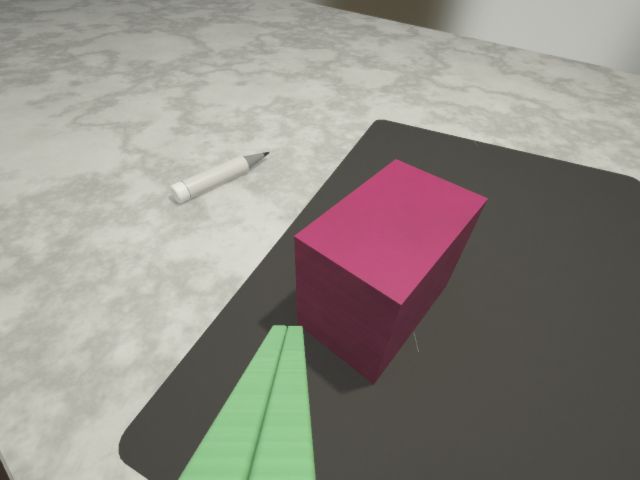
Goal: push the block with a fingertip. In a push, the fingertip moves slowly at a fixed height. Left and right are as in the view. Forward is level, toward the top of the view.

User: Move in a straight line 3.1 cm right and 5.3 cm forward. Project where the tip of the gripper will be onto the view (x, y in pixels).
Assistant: [352, 251]

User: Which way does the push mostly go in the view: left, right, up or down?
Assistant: up

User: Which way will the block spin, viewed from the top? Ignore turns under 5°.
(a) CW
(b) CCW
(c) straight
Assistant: a
